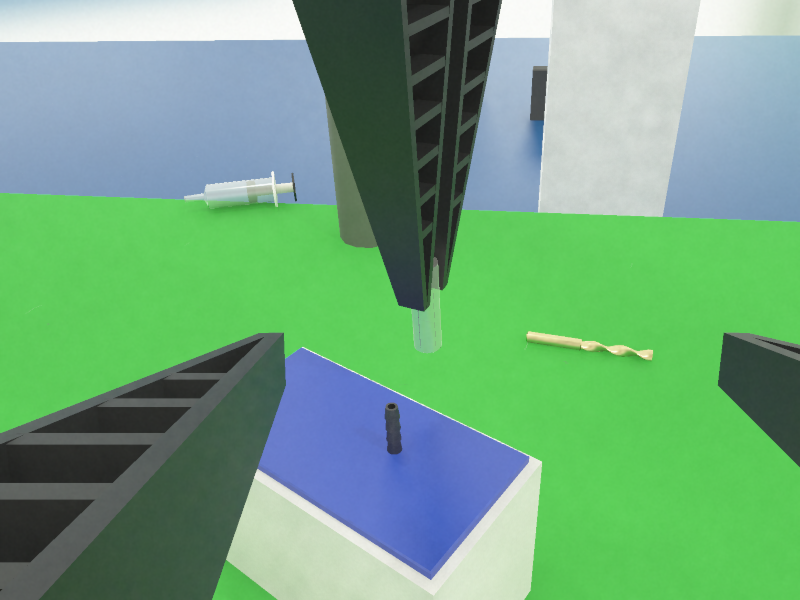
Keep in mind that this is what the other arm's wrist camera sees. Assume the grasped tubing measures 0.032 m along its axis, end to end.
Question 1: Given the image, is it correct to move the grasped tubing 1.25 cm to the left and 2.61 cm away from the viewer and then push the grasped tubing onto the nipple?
No. That move goes the wrong way. Shift the grasped tubing 1.25 cm to the left and 2.61 cm toward the viewer. Then push it straight on.
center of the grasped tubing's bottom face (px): (428, 345)
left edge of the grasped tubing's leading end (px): (414, 346)
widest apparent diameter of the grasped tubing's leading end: 28 px
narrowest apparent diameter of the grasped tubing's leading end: 17 px
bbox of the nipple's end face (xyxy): [385, 402, 397, 410]
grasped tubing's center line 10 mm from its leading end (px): (426, 320)
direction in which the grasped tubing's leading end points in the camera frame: [0.07, 0.82, 0.57]
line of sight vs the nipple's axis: 48°
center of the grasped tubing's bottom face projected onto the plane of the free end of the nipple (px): (428, 352)
